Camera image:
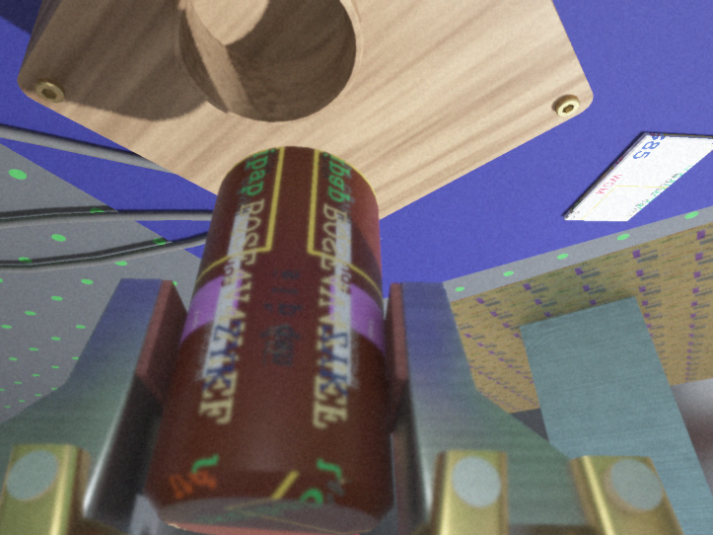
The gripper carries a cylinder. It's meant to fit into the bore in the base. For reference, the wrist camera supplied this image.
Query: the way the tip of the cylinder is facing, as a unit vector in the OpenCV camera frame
[0.01, -0.81, 0.59]

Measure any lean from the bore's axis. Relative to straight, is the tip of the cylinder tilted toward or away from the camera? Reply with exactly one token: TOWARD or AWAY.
AWAY

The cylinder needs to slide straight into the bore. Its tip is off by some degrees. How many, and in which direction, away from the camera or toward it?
10 degrees, away from the camera.

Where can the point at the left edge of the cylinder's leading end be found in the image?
(230,202)

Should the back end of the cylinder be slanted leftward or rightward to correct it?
It should be slanted rightward.

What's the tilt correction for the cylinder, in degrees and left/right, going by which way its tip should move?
6° left

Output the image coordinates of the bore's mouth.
(270,55)

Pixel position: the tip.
(299,206)

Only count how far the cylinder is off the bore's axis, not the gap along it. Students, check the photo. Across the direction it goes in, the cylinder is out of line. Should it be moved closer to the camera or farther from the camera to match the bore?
Closer

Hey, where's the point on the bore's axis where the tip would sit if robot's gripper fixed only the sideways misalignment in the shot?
(271,164)

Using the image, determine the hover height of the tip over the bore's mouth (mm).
26

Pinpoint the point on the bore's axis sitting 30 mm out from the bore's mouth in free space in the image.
(271,182)

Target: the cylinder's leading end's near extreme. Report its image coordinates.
(300,149)

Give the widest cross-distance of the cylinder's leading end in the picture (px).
137

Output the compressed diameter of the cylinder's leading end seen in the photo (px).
102

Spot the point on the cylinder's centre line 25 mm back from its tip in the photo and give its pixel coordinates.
(288,318)

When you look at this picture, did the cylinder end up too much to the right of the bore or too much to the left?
right

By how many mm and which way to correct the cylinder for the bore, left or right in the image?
5 mm left
